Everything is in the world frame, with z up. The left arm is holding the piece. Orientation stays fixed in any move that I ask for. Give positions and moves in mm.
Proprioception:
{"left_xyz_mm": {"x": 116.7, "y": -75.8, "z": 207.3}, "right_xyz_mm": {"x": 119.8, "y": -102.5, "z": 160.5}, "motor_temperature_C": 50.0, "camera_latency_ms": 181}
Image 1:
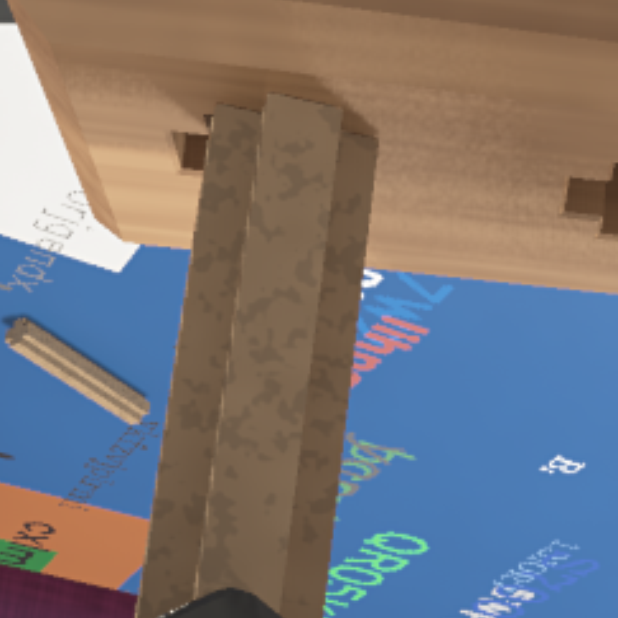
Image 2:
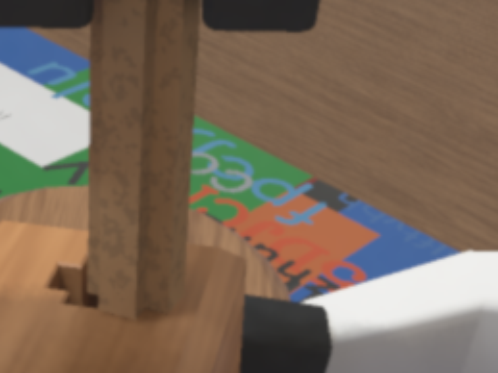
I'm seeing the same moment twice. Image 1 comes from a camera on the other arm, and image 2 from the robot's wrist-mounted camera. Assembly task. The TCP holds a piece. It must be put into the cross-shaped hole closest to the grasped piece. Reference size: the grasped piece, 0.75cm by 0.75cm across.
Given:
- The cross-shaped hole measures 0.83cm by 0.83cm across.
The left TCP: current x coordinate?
116.7 mm
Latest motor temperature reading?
50.0 C
